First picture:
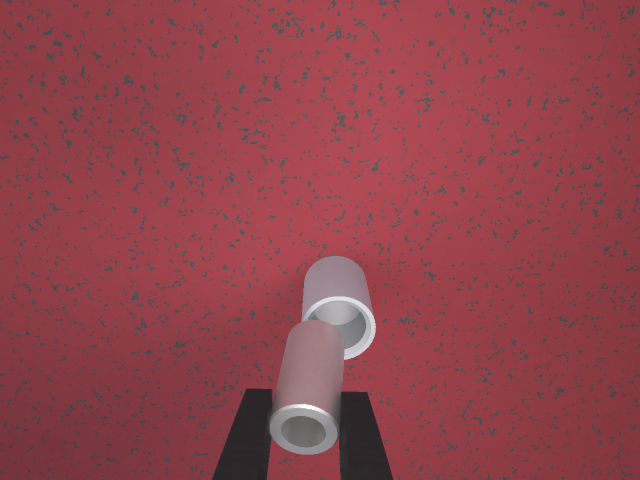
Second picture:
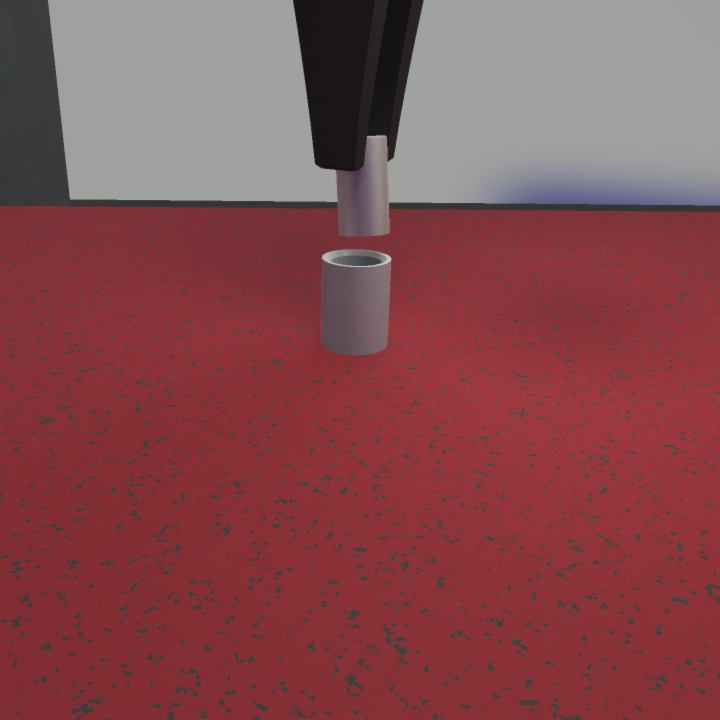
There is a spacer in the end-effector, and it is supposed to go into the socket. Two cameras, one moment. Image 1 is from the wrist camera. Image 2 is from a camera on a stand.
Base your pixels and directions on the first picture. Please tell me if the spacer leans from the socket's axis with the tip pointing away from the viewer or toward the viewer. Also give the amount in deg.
Toward, 6 degrees
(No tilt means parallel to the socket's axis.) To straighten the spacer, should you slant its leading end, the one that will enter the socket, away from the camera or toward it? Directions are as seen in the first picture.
away
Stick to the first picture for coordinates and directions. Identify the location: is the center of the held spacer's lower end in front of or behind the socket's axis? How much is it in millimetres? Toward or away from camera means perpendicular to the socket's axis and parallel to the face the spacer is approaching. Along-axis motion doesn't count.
0 mm
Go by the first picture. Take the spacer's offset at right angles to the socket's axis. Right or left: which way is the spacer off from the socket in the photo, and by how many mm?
Left, 7 mm
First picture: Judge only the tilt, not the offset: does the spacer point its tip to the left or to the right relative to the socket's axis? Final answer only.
Right
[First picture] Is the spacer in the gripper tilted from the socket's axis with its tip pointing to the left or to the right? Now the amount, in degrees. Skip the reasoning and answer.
Right, 5 degrees
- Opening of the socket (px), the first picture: (338, 329)
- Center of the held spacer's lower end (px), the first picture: (316, 342)
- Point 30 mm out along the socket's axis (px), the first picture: (343, 394)
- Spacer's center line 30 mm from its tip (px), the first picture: (304, 425)
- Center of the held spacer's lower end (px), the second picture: (364, 233)
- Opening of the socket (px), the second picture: (356, 257)
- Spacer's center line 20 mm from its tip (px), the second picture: (362, 173)
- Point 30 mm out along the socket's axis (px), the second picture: (359, 166)
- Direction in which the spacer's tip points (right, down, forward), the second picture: [0.04, 0.97, 0.26]
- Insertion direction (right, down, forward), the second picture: [-0.03, 0.92, 0.38]
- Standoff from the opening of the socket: 7 mm
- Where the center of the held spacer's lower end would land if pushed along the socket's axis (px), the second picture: (363, 253)
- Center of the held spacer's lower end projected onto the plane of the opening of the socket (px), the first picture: (316, 330)
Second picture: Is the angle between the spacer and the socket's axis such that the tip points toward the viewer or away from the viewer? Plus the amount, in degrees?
Toward, 7 degrees
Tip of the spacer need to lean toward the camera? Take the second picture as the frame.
No
